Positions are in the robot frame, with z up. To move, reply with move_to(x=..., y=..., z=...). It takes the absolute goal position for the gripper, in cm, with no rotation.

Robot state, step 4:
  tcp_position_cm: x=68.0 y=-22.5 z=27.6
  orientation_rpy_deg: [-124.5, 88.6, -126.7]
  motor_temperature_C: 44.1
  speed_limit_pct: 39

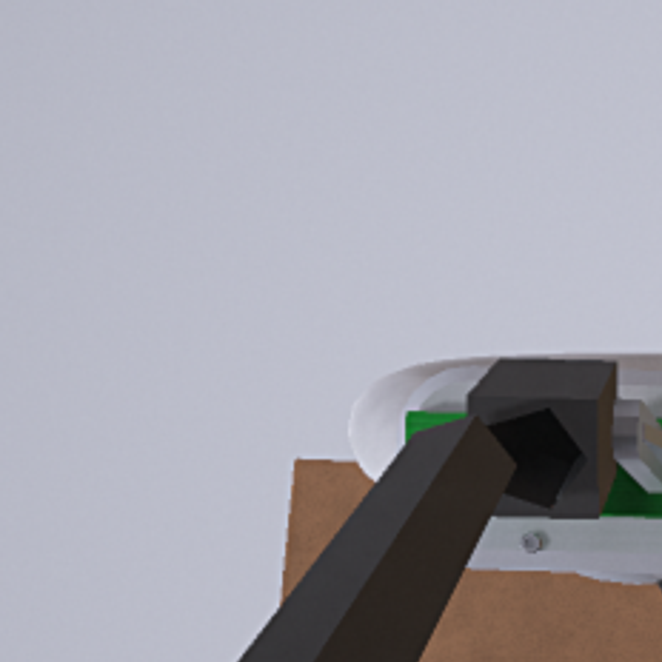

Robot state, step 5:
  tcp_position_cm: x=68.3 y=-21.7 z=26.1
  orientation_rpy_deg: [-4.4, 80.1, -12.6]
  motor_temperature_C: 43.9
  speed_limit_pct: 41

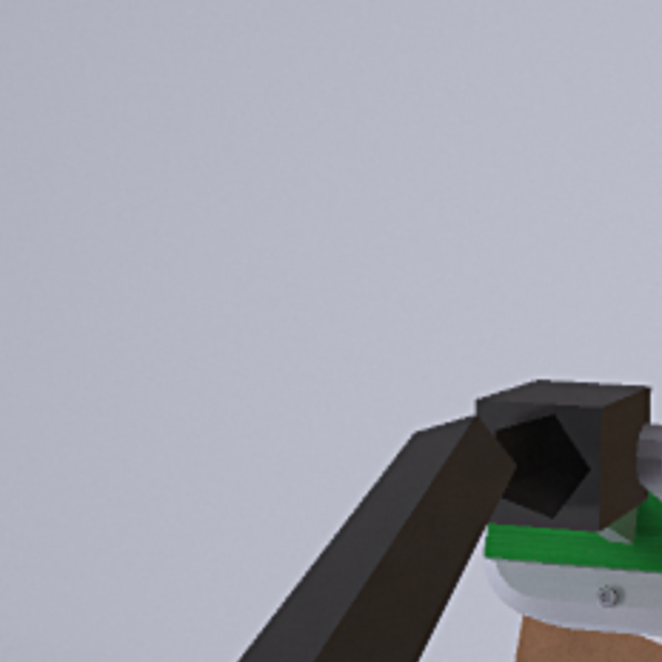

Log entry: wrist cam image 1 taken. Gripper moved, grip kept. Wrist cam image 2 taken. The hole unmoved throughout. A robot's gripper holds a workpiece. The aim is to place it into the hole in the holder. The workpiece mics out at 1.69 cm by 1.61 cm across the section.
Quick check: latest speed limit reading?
41%
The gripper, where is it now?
x=68.3 y=-21.7 z=26.1
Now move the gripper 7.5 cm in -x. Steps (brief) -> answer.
Now at x=68.3 y=-21.7 z=26.1
Move by x=-7.5 y=0.0 z=0.0
x: 68.3 - 7.5 = 60.8
y: -21.7 + 0.0 = -21.7
z: 26.1 + 0.0 = 26.1
Final answer: move_to(x=60.8, y=-21.7, z=26.1)
